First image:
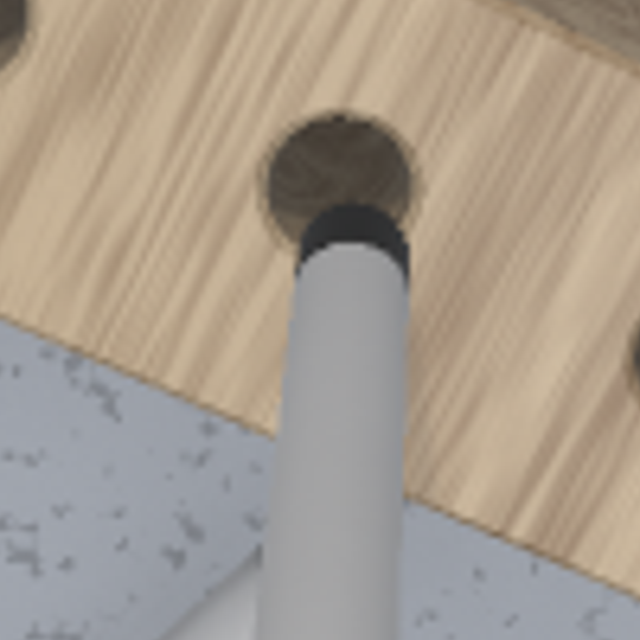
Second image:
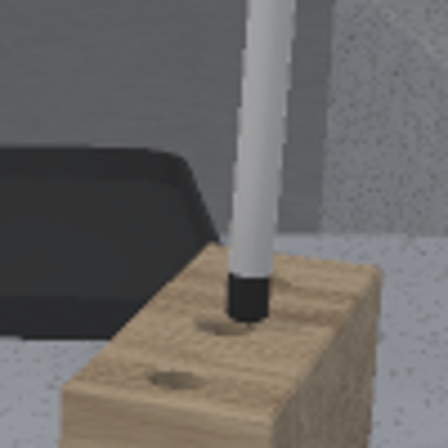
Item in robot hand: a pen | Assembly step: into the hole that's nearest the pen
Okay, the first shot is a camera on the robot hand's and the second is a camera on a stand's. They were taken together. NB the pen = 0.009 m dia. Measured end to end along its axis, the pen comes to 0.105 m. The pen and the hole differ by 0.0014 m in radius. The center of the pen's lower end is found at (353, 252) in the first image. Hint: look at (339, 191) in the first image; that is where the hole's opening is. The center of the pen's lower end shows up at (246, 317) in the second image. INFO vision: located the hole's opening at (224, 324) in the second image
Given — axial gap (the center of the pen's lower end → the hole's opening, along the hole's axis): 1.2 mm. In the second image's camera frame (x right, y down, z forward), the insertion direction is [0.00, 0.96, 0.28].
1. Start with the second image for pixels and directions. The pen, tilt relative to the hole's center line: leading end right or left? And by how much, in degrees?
left, 1°
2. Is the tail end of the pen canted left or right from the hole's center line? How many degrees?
right, 1°
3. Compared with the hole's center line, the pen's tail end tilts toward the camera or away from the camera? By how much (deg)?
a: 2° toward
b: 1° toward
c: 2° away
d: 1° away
a
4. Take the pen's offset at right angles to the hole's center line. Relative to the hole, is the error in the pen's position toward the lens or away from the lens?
Away from the lens
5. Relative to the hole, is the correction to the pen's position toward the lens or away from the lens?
Toward the lens
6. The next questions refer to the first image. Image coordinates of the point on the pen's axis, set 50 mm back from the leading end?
(335, 502)
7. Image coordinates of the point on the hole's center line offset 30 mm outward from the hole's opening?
(347, 319)
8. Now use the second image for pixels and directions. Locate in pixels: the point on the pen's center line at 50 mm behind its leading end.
(265, 84)
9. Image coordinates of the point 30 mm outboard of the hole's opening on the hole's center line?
(231, 185)
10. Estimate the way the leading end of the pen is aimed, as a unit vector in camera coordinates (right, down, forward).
[-0.02, 0.95, 0.33]
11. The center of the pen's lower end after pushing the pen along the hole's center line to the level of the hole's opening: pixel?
(246, 322)
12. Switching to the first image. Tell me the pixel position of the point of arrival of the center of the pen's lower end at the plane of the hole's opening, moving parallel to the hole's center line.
(353, 247)
